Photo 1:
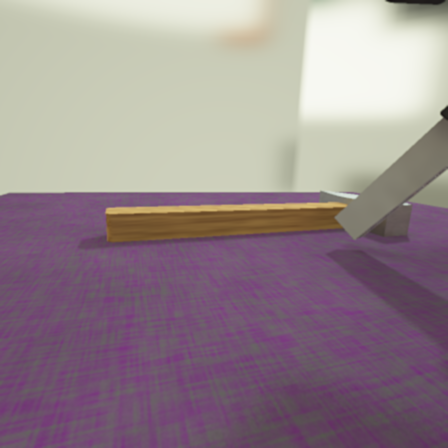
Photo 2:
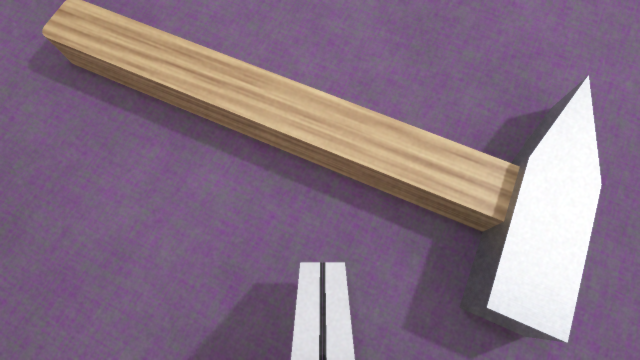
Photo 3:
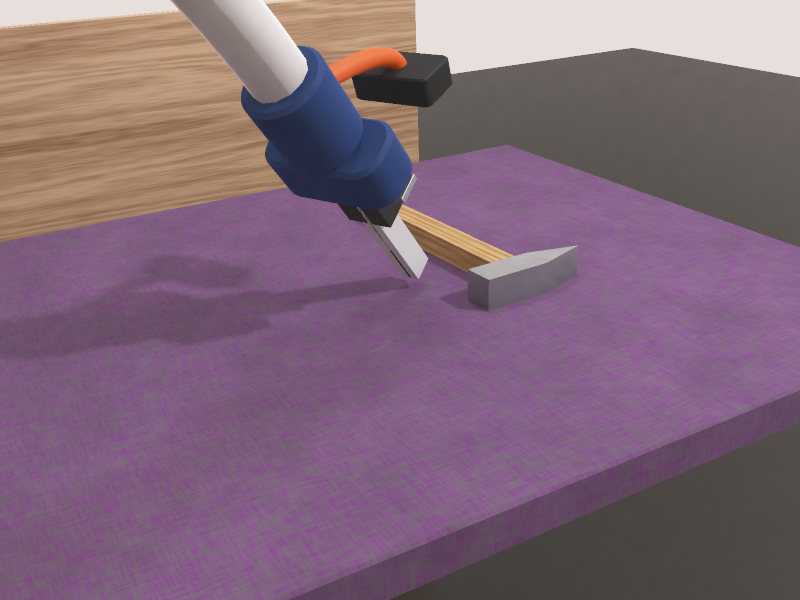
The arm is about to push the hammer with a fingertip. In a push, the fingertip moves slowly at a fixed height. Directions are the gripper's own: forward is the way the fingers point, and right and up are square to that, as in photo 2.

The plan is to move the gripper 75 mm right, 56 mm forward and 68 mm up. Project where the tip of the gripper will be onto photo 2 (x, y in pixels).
[490, 79]

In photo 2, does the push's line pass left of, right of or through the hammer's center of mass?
Left of it

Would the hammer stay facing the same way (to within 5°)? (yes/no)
no
